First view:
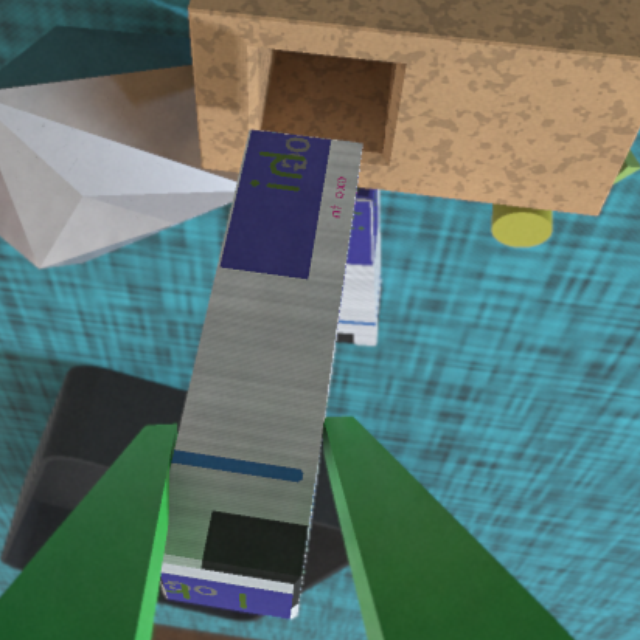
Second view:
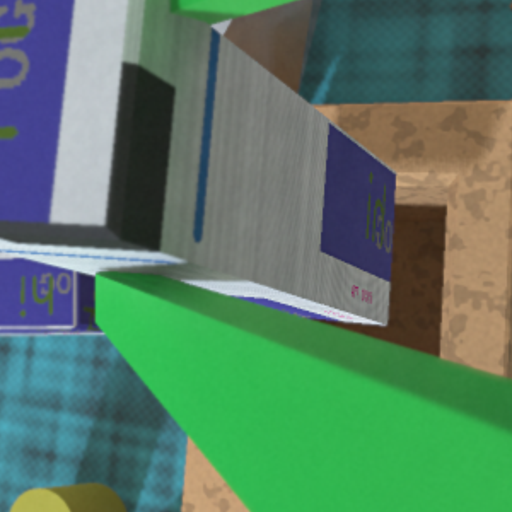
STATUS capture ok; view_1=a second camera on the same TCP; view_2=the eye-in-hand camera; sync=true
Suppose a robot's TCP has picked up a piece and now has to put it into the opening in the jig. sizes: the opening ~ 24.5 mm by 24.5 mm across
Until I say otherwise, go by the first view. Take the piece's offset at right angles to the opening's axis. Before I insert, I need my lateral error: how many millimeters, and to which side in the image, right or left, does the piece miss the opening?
1 mm, left
